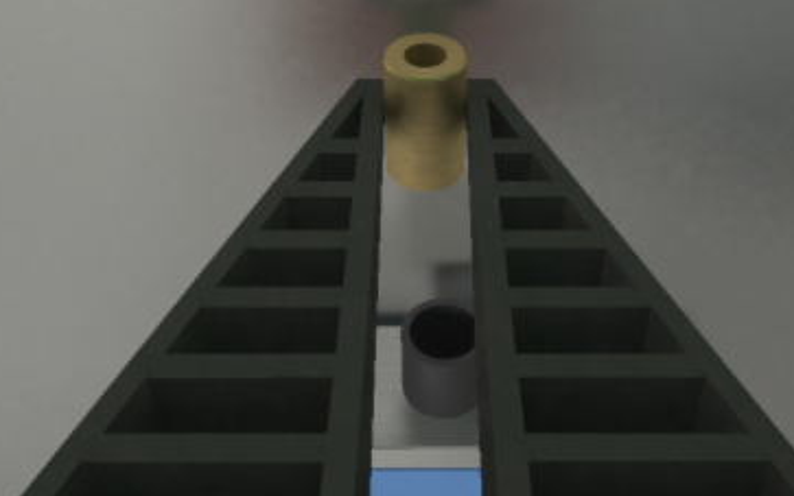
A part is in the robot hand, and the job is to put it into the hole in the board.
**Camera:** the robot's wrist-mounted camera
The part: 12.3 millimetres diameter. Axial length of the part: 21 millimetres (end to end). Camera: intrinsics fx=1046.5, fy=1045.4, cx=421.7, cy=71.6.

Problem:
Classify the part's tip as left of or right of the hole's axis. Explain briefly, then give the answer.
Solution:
Tip at (425, 165), hole at (444, 331)
Gap along the axis ≈ 39.2 mm
Pushed straight in, it lands at (425, 332)
Its miss has a component of 18.7 px left
Scale that way ≈ 5.61 px/mm
Offset = 18.7 / 5.61 = 3.3 mm
=> Left

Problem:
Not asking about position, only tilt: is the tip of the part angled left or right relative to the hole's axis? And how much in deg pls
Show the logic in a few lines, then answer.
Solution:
Tip at (425, 165)
20 mm back along its center line: (425, 60)
If it were straight, that would be at (425, 60)
The difference has a component of 0.0 px left
At about 6.89 px/mm, that's 0.0 / 6.89 = 0.0 mm
Its rear end leans asin(0.0 / 20) = 0° that way
=> 0°

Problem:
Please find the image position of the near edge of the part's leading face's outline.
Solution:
(424, 191)

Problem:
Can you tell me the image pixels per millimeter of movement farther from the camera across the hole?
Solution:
4.4

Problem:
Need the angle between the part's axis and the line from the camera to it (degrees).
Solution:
50°

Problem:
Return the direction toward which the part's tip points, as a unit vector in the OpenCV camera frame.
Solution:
[0.00, 0.82, 0.58]
